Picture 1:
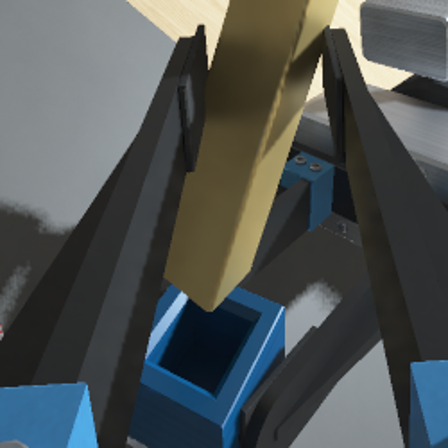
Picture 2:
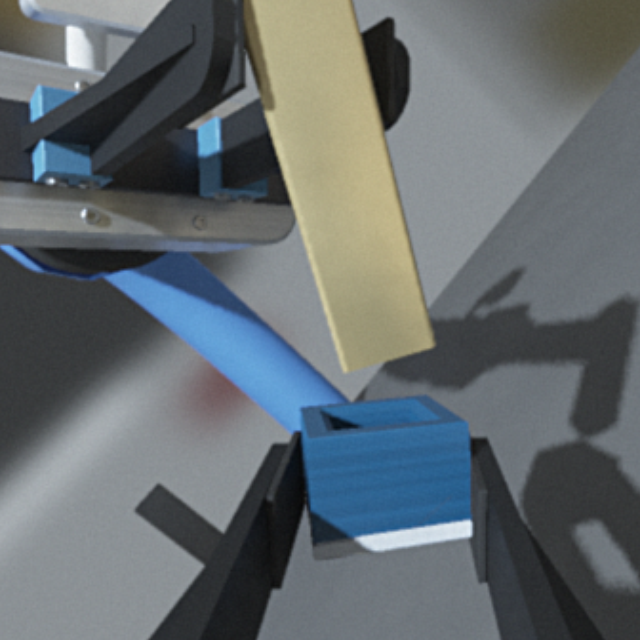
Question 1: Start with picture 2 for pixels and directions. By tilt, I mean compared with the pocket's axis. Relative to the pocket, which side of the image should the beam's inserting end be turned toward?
Left
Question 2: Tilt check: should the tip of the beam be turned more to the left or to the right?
left
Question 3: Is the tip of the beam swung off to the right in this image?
Yes.
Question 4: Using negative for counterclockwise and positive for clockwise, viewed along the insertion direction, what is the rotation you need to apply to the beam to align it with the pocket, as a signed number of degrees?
-5°
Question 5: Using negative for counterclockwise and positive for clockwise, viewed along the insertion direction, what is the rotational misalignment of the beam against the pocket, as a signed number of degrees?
+5°
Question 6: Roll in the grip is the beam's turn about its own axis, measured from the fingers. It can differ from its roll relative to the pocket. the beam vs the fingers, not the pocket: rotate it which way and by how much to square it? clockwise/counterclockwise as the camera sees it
counterclockwise, 30°
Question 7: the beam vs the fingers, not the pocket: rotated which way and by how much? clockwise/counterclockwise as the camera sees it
clockwise, 30°
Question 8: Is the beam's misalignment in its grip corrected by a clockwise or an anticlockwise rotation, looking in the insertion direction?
Anticlockwise
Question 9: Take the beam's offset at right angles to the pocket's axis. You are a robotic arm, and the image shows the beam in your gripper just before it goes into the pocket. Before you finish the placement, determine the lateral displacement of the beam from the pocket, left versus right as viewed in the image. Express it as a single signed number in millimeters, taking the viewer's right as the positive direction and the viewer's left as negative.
+2.7 mm
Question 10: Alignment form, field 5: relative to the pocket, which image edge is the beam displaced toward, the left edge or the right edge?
Right edge
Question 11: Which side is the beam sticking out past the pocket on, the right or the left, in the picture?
right
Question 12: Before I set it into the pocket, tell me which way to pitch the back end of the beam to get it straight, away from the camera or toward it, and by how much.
Away from the camera by 14°
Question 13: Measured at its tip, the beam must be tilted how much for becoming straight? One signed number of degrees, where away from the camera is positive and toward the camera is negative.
-14°
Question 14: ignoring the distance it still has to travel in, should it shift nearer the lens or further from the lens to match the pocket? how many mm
further from the lens, 4.8 mm
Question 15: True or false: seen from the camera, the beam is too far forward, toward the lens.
True
